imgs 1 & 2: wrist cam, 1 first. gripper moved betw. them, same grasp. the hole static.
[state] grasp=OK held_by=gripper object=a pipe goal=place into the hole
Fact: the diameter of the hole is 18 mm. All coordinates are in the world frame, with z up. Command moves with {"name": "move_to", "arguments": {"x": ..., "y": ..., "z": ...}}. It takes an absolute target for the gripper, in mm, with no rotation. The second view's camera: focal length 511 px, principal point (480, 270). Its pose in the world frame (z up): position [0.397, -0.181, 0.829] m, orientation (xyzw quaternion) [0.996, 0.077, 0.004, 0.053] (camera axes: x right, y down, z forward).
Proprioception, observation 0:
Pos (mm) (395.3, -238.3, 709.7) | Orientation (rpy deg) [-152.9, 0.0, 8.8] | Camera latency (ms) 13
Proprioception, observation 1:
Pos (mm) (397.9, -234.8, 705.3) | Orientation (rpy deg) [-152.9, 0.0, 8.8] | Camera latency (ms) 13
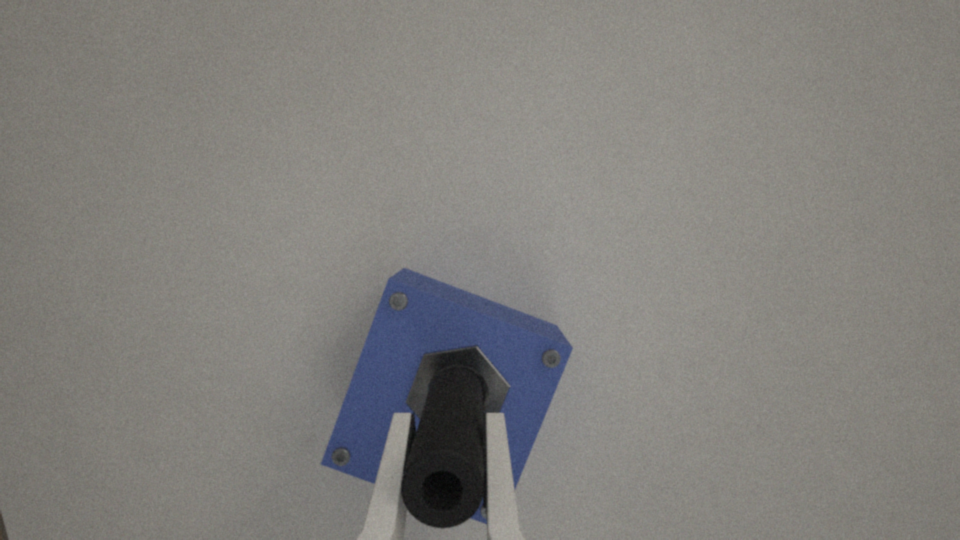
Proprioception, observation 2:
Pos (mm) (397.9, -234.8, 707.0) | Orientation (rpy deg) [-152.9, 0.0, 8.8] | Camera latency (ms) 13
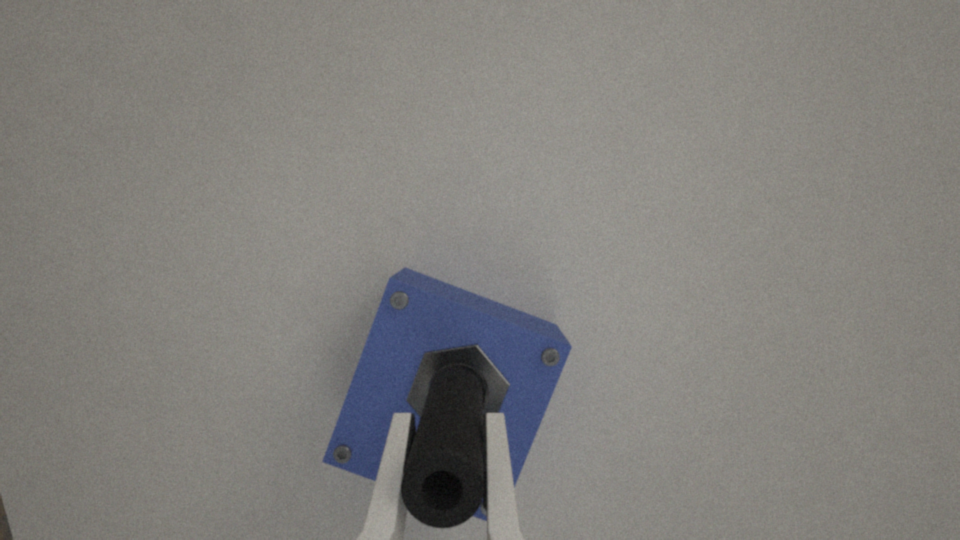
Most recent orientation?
[-152.9, 0.0, 8.8]
